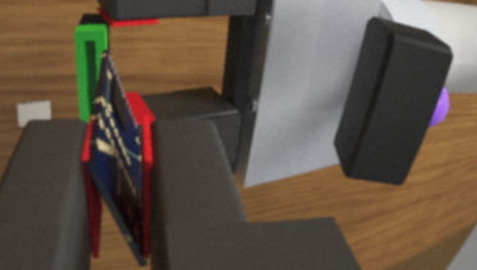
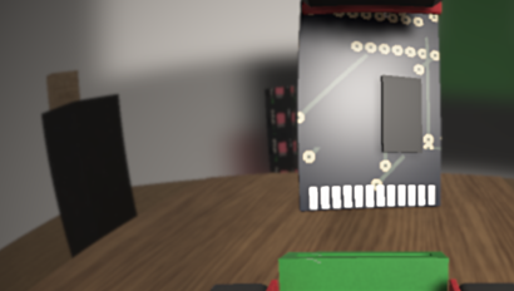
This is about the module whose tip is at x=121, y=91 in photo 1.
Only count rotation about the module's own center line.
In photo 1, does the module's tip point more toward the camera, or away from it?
Away

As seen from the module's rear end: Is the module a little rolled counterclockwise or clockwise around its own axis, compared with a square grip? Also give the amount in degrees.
19° counterclockwise

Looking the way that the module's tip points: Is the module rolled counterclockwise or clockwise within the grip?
Counterclockwise

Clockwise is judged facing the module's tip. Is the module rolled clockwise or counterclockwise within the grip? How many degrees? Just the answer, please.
19° clockwise
